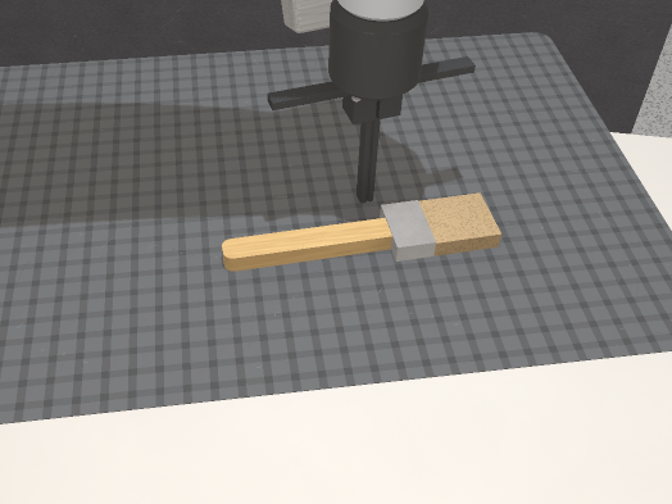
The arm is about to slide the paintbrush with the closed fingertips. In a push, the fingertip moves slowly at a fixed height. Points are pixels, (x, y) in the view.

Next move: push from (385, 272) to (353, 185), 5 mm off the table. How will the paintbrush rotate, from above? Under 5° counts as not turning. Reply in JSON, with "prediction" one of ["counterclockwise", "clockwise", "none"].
{"prediction": "clockwise"}
